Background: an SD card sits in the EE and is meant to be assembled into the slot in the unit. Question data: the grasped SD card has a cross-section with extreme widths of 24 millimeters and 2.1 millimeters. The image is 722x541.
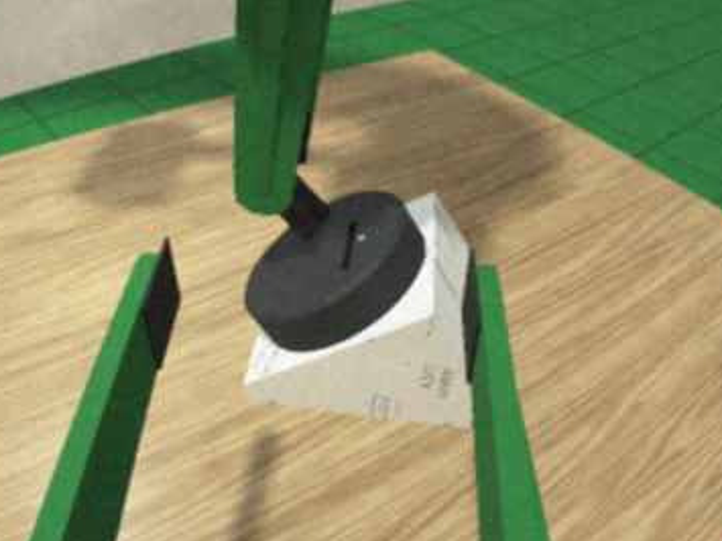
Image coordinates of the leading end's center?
(320, 226)
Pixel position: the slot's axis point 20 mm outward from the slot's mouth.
(313, 192)
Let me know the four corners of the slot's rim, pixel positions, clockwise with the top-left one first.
(349, 222), (356, 219), (348, 267), (340, 270)
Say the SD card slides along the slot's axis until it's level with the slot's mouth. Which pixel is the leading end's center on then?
(325, 234)
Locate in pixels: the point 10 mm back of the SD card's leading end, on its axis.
(297, 203)
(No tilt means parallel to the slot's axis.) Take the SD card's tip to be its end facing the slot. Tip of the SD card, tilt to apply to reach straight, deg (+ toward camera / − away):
-20°
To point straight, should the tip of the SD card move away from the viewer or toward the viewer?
away
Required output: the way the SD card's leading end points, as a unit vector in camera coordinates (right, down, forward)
[0.68, 0.72, 0.11]
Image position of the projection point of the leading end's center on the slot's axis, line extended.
(343, 235)
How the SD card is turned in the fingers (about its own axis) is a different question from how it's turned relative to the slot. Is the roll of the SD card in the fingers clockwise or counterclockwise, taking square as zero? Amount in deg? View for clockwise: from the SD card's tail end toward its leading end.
Counterclockwise, 2°
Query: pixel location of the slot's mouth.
(348, 244)
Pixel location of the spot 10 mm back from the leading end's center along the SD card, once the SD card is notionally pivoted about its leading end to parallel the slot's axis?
(302, 202)
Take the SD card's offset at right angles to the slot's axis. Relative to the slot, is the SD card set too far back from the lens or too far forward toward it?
Too far back from the lens, 14.4 mm.
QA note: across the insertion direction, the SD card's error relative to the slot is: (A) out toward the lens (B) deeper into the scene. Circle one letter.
B
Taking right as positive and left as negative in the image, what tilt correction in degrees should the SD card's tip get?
-8°
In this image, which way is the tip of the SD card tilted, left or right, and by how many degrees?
Right, 8 degrees
